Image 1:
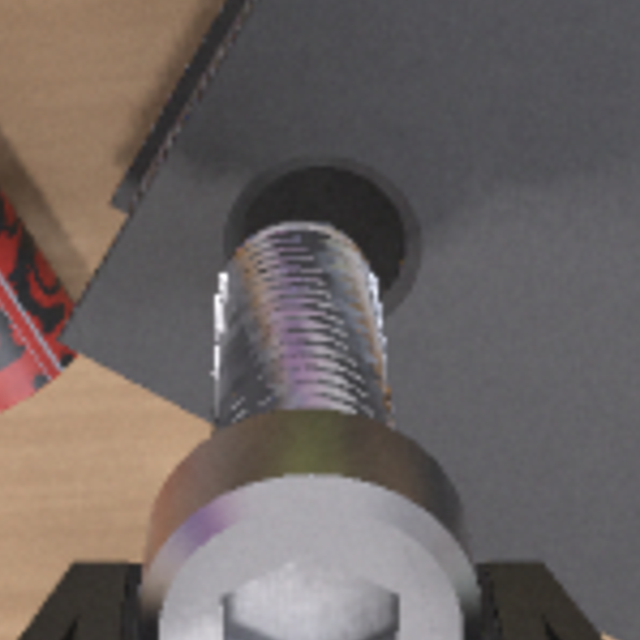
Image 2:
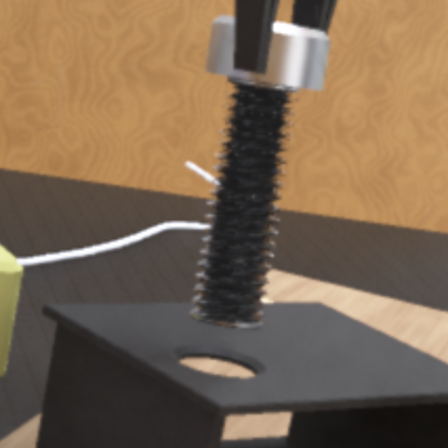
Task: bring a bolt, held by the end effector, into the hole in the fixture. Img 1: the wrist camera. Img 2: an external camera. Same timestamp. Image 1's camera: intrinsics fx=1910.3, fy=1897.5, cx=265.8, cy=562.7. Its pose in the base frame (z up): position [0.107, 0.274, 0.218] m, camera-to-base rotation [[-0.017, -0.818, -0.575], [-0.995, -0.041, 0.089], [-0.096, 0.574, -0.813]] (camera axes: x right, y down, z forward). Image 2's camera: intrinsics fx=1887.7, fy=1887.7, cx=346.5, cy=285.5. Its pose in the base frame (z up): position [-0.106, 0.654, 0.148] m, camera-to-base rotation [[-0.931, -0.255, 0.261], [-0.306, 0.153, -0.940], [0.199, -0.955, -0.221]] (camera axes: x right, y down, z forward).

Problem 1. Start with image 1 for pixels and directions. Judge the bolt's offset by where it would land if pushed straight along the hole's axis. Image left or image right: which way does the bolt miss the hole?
Image left

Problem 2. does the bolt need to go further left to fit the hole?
no

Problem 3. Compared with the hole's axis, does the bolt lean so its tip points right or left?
left

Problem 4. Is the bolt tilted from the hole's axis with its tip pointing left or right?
left

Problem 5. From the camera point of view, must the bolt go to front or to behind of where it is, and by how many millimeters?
To front, 0.8 mm

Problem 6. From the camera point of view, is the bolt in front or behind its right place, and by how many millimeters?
Behind, 0.8 mm

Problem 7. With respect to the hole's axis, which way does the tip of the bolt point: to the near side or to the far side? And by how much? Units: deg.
5° to the far side

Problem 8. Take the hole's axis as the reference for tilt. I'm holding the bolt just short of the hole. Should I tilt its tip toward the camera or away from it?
Toward the camera.

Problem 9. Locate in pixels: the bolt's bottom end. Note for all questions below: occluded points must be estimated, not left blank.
x=297, y=292

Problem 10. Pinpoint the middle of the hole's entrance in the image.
x=322, y=248

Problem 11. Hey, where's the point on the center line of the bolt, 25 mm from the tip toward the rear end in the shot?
x=301, y=402

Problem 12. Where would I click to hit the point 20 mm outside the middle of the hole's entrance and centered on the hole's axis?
x=307, y=340

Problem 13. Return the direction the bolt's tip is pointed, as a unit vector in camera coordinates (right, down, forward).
[0.00, -0.51, 0.86]

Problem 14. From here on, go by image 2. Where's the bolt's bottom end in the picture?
x=226, y=322

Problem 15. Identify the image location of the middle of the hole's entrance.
x=219, y=361

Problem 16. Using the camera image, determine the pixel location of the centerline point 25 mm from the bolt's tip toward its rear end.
x=244, y=205

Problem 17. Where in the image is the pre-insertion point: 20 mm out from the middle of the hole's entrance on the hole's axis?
x=236, y=271

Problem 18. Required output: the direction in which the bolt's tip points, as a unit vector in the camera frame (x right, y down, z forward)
[-0.16, 0.98, 0.11]

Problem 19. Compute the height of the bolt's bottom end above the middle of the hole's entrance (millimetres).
9.2

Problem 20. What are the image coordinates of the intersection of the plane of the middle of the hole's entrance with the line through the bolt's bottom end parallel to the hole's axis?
x=218, y=363

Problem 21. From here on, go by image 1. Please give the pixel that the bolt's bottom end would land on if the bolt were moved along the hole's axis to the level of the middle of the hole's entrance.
x=305, y=252
